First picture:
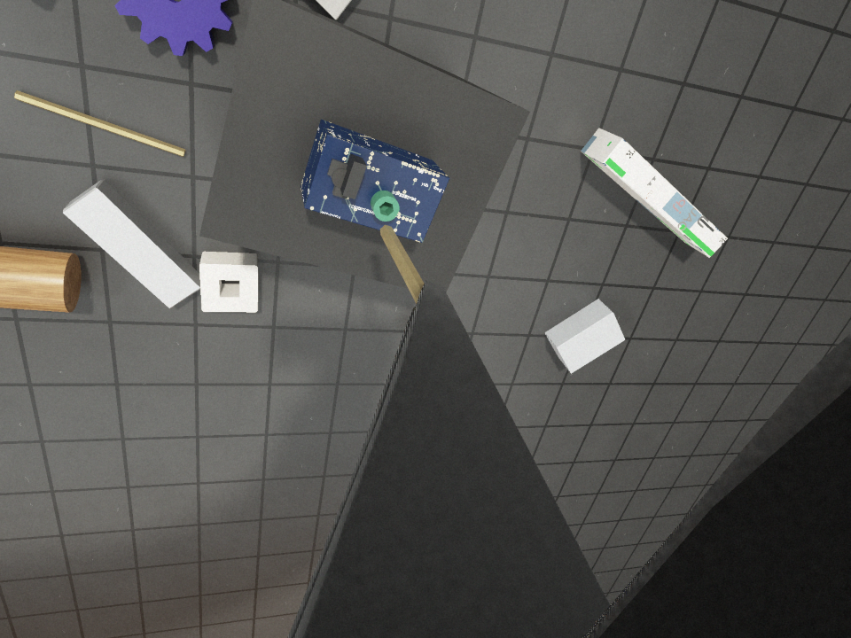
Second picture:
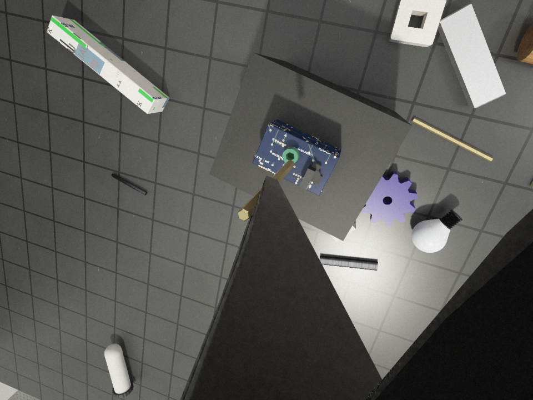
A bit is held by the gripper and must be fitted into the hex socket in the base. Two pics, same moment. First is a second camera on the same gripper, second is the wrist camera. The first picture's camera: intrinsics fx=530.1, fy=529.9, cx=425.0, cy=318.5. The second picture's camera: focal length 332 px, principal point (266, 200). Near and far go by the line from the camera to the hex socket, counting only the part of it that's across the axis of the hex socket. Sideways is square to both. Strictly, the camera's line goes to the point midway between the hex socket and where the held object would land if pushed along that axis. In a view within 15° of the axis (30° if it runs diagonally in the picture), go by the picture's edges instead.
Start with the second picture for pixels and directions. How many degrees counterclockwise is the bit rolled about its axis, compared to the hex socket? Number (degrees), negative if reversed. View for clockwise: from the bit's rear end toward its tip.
0.0
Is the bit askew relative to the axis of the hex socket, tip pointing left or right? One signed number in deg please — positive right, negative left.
1.1
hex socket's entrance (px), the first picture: (386, 209)
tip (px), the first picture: (386, 230)
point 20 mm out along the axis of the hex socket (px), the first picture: (399, 233)
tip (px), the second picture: (290, 163)
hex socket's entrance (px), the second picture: (290, 156)
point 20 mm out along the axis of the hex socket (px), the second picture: (282, 165)
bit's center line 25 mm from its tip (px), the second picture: (278, 177)
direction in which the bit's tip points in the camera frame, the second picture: [0.27, -0.32, 0.91]
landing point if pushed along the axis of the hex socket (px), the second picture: (296, 156)
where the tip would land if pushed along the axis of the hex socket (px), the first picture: (376, 210)
